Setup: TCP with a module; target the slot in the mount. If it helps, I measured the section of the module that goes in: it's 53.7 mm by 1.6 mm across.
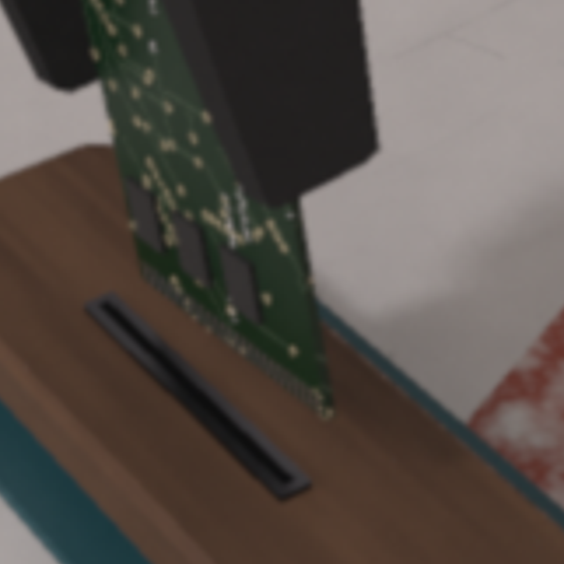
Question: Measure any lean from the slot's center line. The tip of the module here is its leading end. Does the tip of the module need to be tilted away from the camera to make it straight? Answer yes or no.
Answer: yes
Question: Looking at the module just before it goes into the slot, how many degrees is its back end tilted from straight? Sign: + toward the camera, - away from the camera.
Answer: -7°
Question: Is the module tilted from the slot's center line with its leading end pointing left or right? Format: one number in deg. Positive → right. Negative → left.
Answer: 3
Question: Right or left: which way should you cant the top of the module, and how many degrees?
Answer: Right, 3 degrees
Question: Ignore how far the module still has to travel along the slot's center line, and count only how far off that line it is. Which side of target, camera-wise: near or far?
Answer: Near.
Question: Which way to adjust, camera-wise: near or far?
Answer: Far.
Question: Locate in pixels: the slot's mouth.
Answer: [191, 387]
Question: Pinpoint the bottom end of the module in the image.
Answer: [233, 344]
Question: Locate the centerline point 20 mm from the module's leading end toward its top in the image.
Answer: [211, 227]
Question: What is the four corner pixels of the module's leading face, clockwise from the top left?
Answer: [144, 281], [153, 277], [333, 415], [324, 419]
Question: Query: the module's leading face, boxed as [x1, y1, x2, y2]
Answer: [144, 277, 333, 419]
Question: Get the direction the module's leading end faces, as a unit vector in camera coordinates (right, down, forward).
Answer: [0.11, 0.82, 0.56]
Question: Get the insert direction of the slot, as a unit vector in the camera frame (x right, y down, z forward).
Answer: [0.03, 0.76, 0.64]
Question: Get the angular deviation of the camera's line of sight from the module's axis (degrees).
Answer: 58
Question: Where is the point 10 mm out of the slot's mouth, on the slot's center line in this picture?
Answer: [184, 336]
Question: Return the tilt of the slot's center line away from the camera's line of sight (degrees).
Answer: 51
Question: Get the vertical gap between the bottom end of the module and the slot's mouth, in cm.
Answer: 1.0
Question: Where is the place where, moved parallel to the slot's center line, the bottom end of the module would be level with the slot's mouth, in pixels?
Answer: [239, 395]
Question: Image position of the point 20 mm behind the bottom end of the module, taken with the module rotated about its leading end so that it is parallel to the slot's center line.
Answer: [220, 234]
